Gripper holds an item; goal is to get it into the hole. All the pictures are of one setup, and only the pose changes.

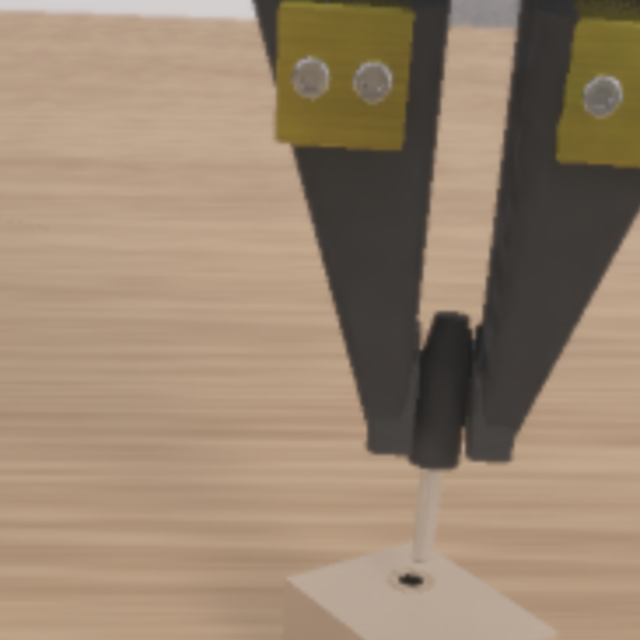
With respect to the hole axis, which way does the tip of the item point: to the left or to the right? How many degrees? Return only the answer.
Left, 0.7°

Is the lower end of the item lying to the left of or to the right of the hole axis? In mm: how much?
Right, 1.3 mm

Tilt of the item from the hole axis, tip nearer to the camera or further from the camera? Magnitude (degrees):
Nearer, 6.3°

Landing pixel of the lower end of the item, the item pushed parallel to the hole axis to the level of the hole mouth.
(417, 584)

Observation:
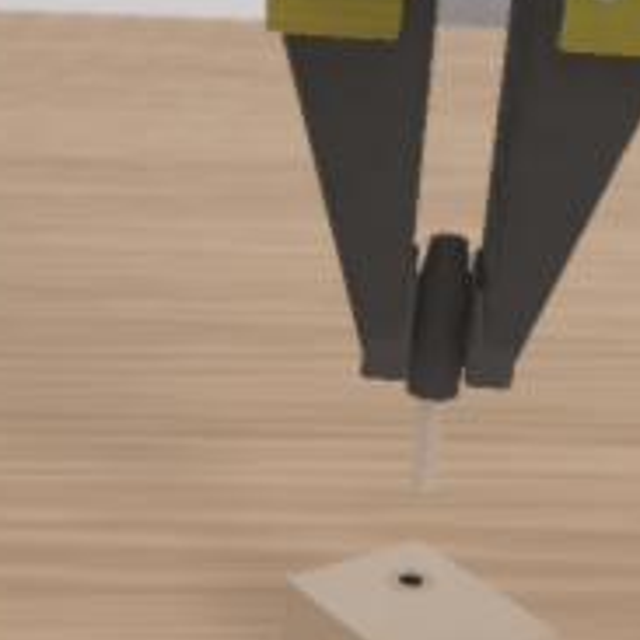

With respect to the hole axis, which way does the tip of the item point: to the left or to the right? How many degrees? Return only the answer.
0.0°

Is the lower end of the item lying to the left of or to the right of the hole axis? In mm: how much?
0.0 mm

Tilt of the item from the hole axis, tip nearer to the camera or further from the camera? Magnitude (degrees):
0.0°

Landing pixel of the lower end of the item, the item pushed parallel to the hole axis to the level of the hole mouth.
(410, 580)

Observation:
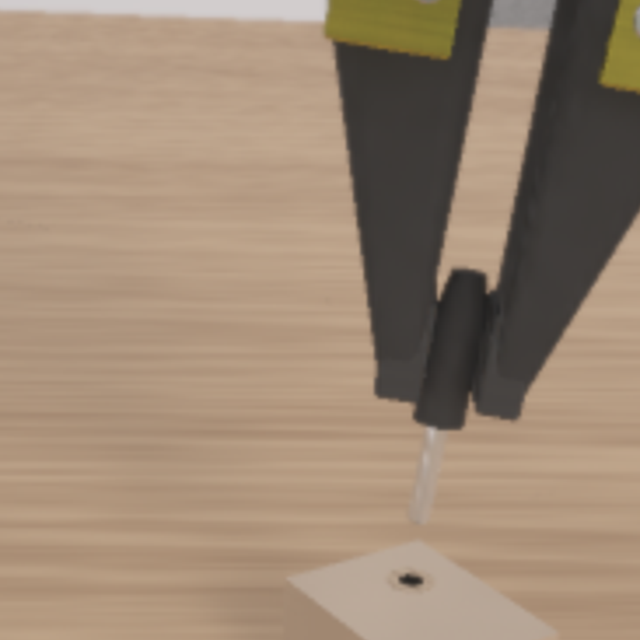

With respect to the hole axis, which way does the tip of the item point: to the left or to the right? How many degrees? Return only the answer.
Left, 5.0°

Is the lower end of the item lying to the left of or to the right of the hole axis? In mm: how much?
0.0 mm

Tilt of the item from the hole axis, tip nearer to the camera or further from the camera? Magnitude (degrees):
Nearer, 5.7°

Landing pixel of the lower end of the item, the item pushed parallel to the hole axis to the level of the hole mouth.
(410, 580)

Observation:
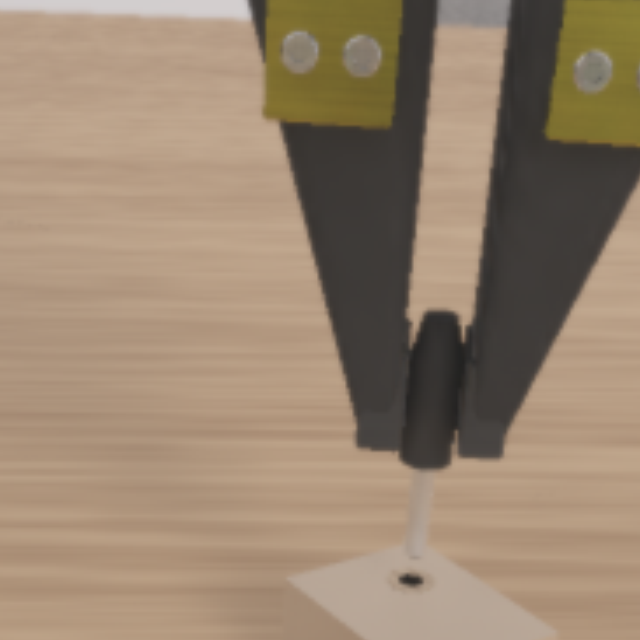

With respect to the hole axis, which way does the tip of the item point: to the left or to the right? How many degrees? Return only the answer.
0.0°

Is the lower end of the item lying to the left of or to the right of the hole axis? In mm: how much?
Right, 0.1 mm

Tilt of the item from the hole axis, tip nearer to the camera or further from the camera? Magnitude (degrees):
0.0°

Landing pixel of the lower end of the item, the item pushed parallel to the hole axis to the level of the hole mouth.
(410, 584)

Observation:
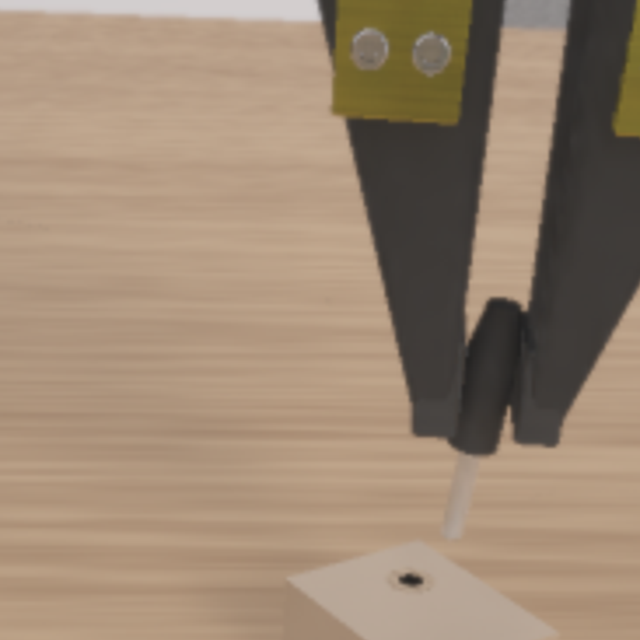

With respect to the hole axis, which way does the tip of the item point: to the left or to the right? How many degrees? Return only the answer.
Left, 5.1°

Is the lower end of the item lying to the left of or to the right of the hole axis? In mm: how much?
Right, 6.1 mm

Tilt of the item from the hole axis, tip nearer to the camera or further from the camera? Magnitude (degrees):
Further, 0.9°

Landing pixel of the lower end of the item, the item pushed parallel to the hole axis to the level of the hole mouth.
(446, 572)

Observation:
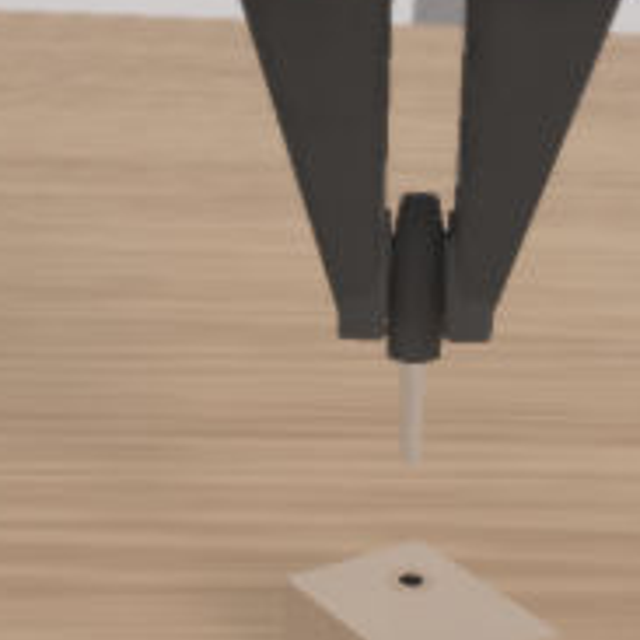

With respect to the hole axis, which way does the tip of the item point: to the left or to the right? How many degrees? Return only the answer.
Right, 3.5°

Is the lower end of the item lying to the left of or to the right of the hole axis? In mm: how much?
Left, 2.6 mm

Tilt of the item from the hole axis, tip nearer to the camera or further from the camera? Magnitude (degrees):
Nearer, 3.6°

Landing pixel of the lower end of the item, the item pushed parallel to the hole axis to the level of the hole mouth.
(396, 581)

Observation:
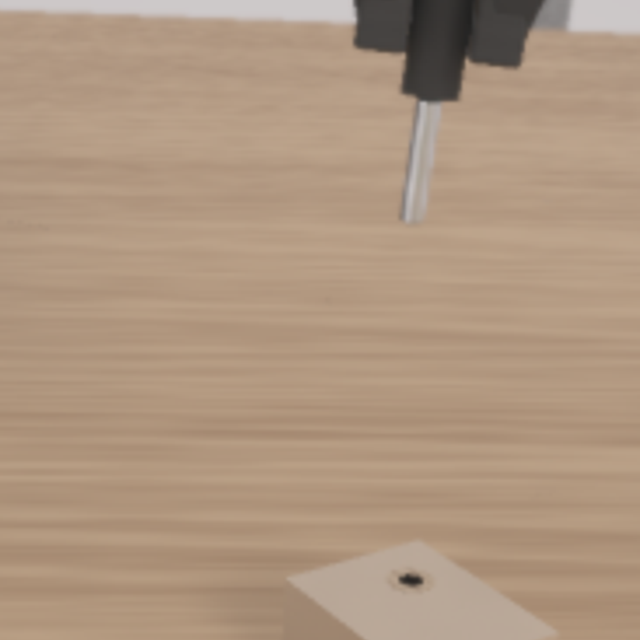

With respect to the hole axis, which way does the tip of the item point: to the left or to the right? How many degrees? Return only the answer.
Left, 2.8°

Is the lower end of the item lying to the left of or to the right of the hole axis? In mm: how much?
Left, 6.1 mm

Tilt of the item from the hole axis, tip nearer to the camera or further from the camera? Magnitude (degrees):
Nearer, 7.1°

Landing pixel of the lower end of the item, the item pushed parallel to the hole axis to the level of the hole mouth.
(377, 574)

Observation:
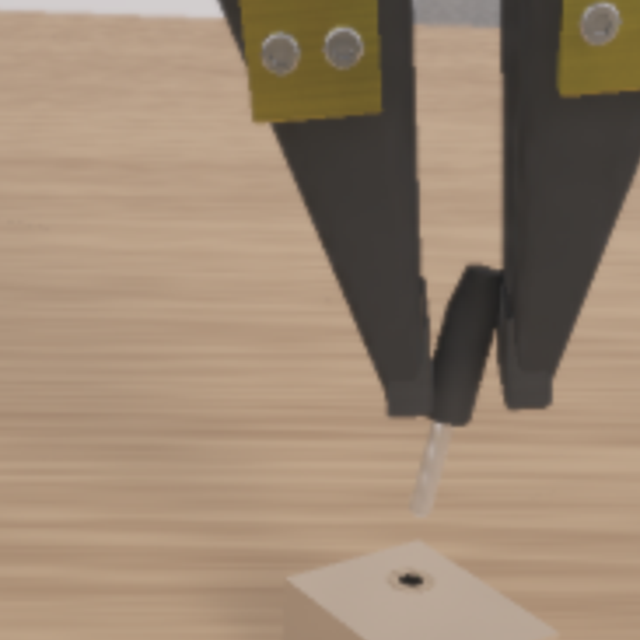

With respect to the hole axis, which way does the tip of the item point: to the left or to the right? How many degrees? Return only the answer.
Left, 7.9°

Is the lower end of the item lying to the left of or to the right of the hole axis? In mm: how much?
Right, 0.1 mm

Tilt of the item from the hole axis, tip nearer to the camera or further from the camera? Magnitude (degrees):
Nearer, 4.3°

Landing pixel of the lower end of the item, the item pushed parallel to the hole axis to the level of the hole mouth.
(411, 575)
